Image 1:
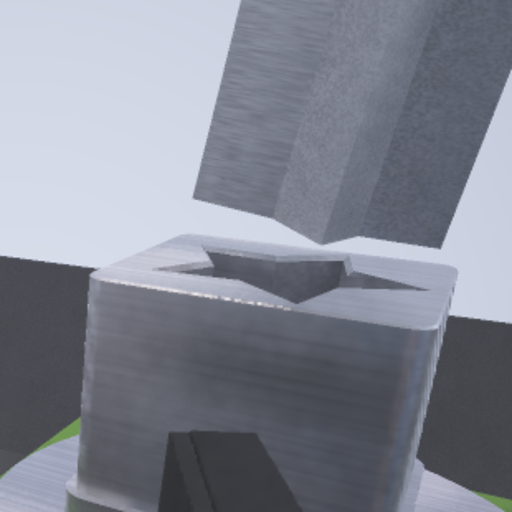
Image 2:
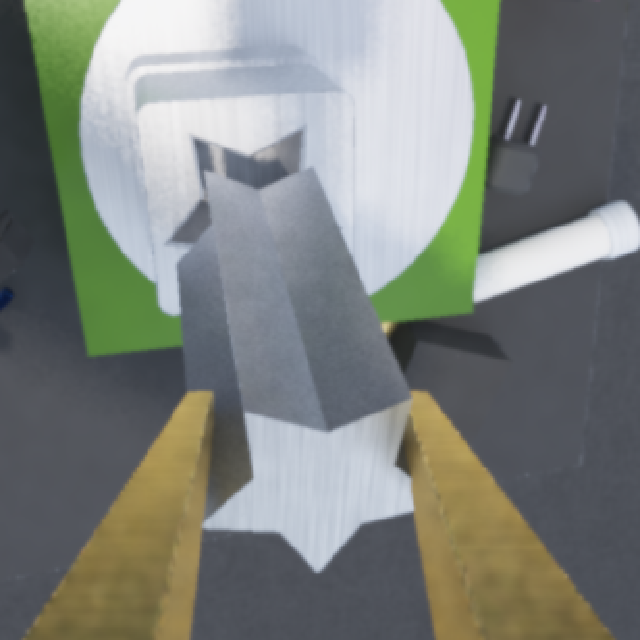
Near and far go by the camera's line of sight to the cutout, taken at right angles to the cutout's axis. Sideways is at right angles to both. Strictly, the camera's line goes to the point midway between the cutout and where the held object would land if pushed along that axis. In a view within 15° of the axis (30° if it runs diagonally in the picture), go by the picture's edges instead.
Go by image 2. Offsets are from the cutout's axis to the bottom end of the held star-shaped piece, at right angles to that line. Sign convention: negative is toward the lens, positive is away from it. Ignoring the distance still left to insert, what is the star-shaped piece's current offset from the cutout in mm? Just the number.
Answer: 3.2

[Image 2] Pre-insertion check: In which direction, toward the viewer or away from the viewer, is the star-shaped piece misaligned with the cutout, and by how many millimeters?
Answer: Away from the viewer, 3.2 mm

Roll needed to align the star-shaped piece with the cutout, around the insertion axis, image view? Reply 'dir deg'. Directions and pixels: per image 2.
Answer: ccw 1.9

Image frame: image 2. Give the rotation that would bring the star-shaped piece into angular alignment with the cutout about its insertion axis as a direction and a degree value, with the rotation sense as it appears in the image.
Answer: anticlockwise 1.9 deg

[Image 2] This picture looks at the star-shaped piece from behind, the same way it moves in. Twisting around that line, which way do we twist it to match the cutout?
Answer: Counterclockwise.

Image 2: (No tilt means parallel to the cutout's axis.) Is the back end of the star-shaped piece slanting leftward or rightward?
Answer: It slants leftward.

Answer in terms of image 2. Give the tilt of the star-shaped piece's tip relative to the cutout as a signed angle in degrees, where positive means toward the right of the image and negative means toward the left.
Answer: +4.5°

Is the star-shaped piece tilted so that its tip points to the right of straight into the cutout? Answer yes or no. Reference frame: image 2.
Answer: yes

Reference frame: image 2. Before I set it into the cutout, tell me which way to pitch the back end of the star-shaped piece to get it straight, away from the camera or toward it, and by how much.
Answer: Toward the camera by 7.5°

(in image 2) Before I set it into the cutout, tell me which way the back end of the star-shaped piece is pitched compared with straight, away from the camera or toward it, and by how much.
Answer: Away from the camera by 7.5°
